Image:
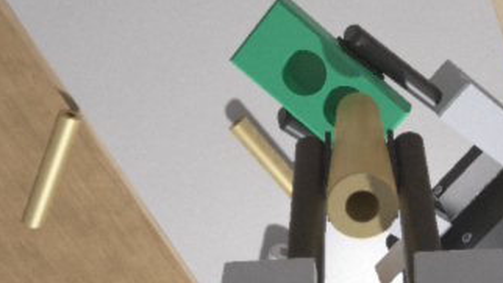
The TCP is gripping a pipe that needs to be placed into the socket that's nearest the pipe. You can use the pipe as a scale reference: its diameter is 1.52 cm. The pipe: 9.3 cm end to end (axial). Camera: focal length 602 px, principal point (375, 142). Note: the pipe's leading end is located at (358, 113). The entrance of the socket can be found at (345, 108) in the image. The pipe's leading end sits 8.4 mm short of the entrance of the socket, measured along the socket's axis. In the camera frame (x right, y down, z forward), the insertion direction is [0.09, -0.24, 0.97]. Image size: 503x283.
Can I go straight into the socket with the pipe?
No. Tilt the pipe's back end 7° to the left, pivoting on its tip. Move the pipe 6 mm to the left. Then slide it straight in.
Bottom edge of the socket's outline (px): (345, 130)
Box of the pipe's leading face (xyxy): [336, 92, 379, 134]
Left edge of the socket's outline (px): (322, 108)
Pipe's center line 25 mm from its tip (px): (358, 129)
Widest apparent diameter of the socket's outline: 46 px
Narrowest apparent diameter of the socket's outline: 44 px
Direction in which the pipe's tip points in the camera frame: [-0.04, -0.26, 0.97]
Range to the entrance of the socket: 22.4 cm
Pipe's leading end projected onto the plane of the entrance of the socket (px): (360, 109)
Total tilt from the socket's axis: 8°
